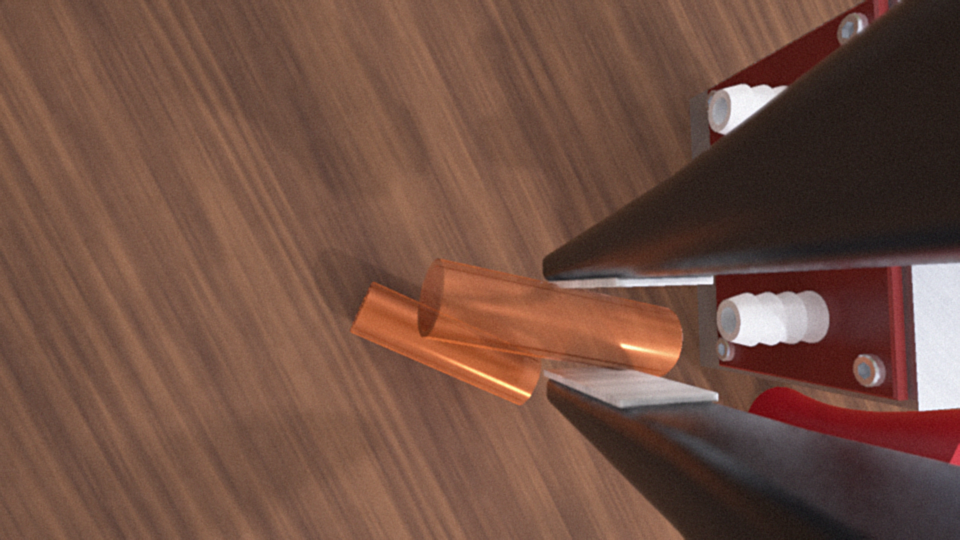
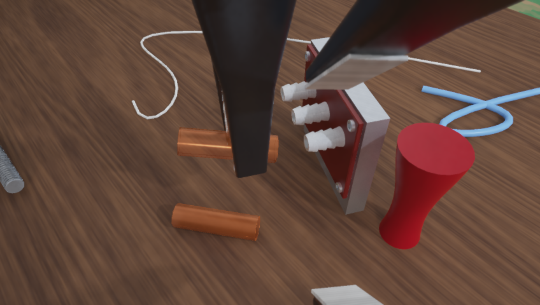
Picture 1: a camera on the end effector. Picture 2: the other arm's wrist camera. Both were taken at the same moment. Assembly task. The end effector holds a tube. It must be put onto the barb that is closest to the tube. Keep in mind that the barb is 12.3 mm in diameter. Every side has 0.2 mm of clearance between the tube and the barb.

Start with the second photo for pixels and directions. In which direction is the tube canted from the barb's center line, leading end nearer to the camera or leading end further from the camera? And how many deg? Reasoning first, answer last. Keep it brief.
If it were straight, the tube would be seen about 78° from end-on
It's seen about 81° from end-on
Its back end leans 81 - 78 = 3° further from the camera, so its leading end points nearer to the camera
Final answer: 3° nearer
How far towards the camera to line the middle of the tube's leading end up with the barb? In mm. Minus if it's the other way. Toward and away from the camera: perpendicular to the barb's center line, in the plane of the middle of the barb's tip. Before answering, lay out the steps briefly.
The second photo: leading end at (276, 149), barb at (306, 143)
The first photo: leading end at (659, 342), barb at (728, 320)
Let g be the gap along the axis, d the offset away from the second photo's camera, and s the offset downward in the second photo
s ≈ 0.1 mm
In the second photo it looks 17.0 mm out along the axis: 0.96 g + 0.28 d = 17.0
In the first photo it looks 4.1 mm across the axis (down is positive): -0.74 d + 0.67 s = 4.1
Solving: g = 19.3 mm, d = -5.4 mm
Final answer: -5.4
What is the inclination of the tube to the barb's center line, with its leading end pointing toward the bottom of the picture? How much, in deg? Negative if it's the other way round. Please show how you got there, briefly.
Leading end at (276, 149)
50 mm back along its center line: (184, 141)
If it were straight, that would be at (185, 166)
The difference has a component of 24.6 px toward the top of the picture
At about 1.86 px/mm, that's 24.6 / 1.86 = 13.2 mm
Its back end leans asin(13.2 / 50) = 15° that way, so its leading end points toward the bottom of the picture
Final answer: 15
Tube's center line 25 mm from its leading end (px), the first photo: (559, 322)
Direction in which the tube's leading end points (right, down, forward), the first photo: [0.92, 0.20, 0.34]
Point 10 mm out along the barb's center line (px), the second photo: (289, 146)
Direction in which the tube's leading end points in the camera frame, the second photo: [0.99, 0.08, 0.14]
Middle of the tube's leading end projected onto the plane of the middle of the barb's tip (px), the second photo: (308, 142)
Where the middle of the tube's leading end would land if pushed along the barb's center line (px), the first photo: (739, 338)
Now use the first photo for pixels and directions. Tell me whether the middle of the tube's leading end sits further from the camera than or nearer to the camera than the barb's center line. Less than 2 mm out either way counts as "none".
Nearer
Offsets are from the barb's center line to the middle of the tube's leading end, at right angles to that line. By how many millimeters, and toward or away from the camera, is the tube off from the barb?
3.5 mm toward the camera.
